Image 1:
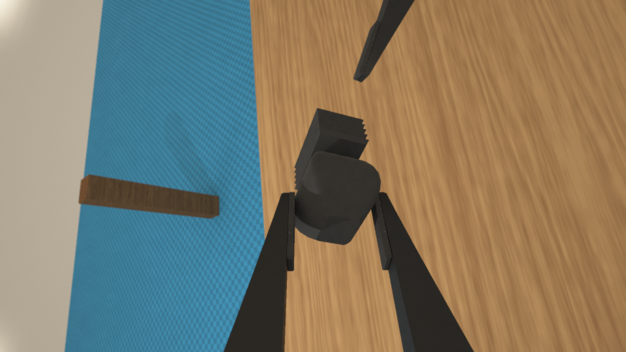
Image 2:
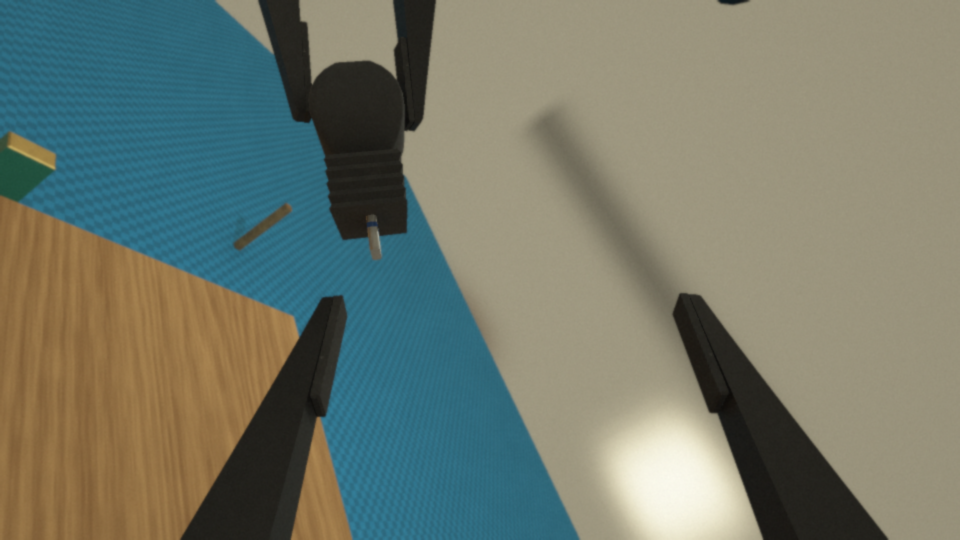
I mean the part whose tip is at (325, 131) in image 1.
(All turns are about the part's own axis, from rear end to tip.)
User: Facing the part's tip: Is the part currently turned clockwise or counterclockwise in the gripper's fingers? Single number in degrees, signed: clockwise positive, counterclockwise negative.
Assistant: -17
